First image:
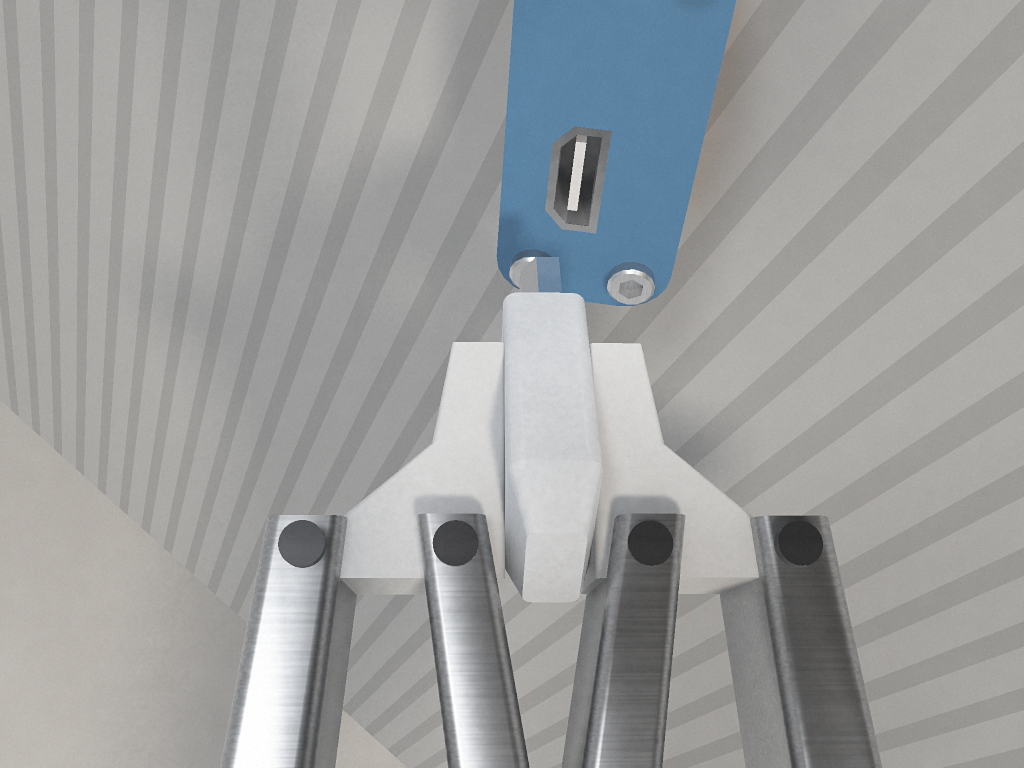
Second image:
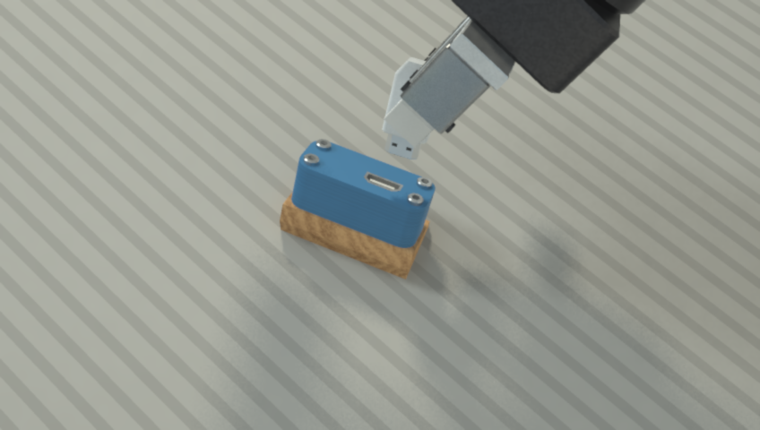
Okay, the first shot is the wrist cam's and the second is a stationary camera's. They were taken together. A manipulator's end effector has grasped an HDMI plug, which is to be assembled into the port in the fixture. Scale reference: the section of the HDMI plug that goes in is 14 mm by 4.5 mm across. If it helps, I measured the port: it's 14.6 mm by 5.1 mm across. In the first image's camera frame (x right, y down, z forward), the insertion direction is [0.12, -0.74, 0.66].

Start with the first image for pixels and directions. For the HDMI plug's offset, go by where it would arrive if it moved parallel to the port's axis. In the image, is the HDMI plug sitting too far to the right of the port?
No

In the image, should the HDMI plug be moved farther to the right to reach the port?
Yes

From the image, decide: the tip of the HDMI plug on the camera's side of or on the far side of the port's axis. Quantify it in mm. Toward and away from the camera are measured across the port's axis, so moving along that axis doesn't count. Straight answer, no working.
far side, 4.7 mm

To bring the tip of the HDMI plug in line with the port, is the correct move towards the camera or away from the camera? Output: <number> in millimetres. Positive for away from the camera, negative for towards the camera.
-4.7

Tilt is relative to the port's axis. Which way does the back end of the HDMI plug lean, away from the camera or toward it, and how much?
Toward the camera, 3 degrees.

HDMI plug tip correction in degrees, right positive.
8

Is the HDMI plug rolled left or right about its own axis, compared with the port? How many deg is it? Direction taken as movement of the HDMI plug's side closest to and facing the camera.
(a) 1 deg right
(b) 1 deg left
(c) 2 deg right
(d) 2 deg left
d

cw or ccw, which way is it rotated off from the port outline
ccw
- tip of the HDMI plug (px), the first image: (536, 299)
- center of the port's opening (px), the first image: (576, 181)
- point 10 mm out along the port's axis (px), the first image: (570, 229)
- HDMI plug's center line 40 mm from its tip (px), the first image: (553, 568)
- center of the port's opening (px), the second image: (382, 182)
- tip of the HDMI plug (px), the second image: (400, 154)
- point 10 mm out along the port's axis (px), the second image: (387, 163)
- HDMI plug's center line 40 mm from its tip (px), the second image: (423, 63)
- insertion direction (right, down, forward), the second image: [-0.22, 0.78, 0.59]
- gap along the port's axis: 18.6 mm
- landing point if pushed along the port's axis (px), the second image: (390, 190)
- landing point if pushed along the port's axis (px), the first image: (550, 206)

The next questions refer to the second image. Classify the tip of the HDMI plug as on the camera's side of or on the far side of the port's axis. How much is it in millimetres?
camera's side, 3.7 mm
